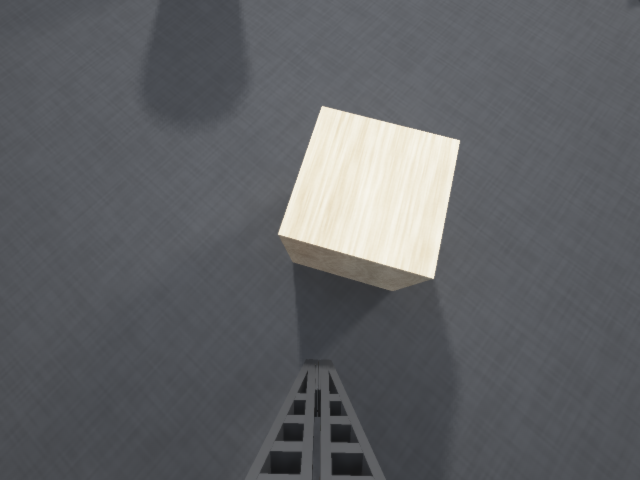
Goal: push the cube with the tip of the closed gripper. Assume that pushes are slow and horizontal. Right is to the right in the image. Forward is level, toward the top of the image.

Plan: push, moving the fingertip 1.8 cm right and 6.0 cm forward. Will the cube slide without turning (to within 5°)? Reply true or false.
true
